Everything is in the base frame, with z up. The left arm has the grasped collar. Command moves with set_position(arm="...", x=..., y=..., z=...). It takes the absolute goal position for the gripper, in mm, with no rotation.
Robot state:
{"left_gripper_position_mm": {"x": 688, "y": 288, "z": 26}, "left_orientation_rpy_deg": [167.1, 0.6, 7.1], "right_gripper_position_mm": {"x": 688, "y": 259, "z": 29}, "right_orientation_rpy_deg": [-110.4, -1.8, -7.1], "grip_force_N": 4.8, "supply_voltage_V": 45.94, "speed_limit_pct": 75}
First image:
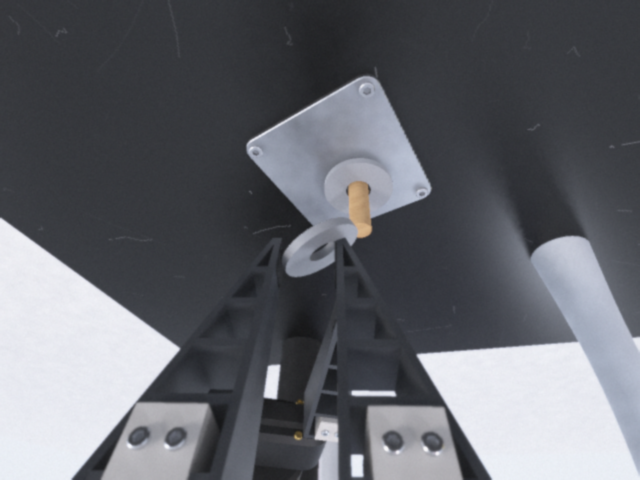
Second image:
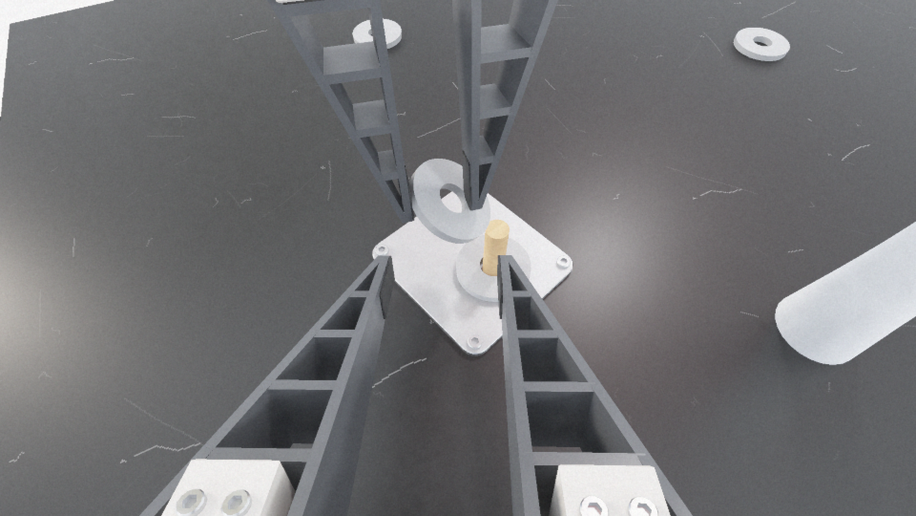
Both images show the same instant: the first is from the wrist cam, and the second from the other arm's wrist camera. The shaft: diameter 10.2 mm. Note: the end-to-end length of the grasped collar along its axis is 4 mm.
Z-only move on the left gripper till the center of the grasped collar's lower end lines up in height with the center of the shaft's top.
set_position(arm="left", x=688, y=288, z=12)
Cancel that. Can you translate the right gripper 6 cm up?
set_position(arm="right", x=688, y=259, z=89)
